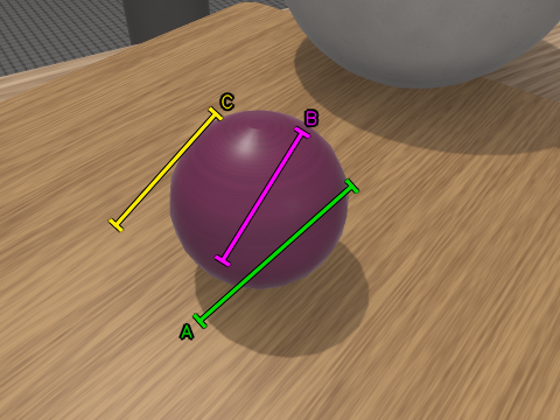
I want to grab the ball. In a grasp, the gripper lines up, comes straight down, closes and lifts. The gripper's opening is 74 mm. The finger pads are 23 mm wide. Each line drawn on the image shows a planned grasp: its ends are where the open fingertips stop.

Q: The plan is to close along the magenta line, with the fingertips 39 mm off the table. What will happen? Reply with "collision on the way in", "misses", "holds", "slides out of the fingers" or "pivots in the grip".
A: holds
